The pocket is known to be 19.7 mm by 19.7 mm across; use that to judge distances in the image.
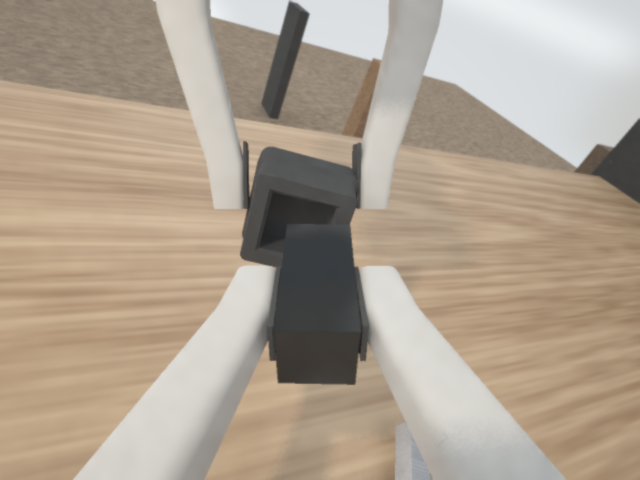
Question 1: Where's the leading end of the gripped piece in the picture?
[318, 248]
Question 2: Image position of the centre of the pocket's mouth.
[296, 229]
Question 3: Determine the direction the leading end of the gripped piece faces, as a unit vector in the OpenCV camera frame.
[0.02, -0.57, 0.82]
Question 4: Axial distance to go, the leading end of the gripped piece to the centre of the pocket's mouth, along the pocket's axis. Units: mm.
9 mm
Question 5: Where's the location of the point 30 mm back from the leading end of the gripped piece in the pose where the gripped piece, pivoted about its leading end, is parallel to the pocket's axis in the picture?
[319, 316]
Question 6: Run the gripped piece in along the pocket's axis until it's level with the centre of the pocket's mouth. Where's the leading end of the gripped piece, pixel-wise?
[318, 234]
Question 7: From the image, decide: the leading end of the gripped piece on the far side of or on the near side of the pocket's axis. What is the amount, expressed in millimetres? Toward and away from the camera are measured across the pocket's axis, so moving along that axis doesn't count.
Far side, 1 mm
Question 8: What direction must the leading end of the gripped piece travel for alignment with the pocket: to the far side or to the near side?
Near side
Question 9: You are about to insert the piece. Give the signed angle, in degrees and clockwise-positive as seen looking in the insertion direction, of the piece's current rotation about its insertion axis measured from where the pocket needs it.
-15°
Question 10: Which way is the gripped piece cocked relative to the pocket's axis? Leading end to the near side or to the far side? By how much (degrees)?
Near side, 7 deg
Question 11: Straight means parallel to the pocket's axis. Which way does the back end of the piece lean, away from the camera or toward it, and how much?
Away from the camera, 7 degrees.
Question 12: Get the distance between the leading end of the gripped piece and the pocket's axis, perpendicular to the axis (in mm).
7 mm
